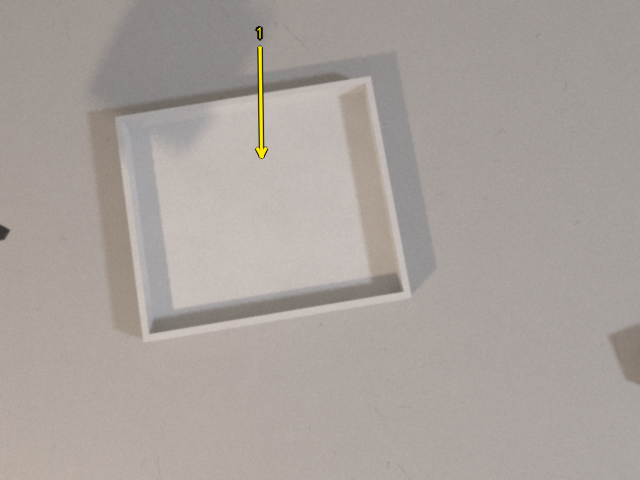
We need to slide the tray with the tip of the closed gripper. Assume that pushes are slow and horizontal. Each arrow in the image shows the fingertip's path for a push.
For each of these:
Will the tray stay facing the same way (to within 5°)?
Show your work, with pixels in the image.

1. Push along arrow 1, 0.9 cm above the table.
Center of mass: (262, 209)
Path: (260, 47) to (261, 156)
Looking along the push, its line passes 0.1 cm left of the center of mass.
That leaves almost no lever to turn it.
Answer: Yes
